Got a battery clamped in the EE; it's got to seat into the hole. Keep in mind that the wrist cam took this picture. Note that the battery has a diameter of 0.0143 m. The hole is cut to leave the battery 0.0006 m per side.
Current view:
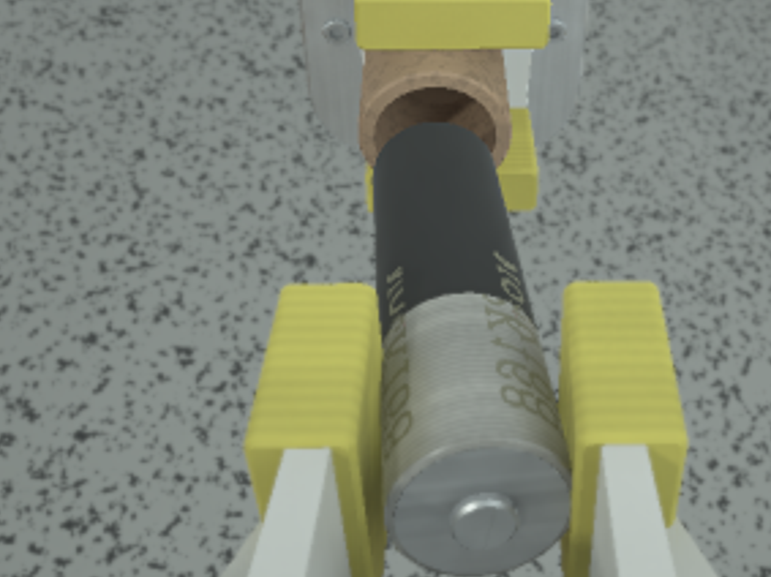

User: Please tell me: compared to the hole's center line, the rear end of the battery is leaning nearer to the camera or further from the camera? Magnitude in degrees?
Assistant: Nearer, 10 deg

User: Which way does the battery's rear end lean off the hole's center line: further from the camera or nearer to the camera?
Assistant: Nearer

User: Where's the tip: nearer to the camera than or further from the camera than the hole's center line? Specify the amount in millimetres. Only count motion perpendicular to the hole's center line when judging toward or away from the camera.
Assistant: Nearer, 3.0 mm

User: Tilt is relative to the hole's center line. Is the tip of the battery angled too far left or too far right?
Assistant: Too far left

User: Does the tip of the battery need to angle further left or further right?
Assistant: Further right

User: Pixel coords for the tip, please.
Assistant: (434, 175)

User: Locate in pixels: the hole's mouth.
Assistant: (435, 137)

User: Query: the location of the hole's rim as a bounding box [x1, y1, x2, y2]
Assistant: [374, 87, 496, 184]

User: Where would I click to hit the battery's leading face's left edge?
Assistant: (372, 178)

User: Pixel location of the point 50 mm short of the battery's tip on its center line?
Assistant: (483, 514)

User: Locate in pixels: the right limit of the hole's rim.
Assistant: (496, 136)

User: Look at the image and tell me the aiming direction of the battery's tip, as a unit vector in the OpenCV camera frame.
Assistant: [-0.13, -0.48, 0.87]

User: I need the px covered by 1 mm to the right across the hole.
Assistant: 7.9

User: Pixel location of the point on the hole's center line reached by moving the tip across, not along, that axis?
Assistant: (436, 194)

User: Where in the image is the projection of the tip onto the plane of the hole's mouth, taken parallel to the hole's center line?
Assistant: (433, 118)
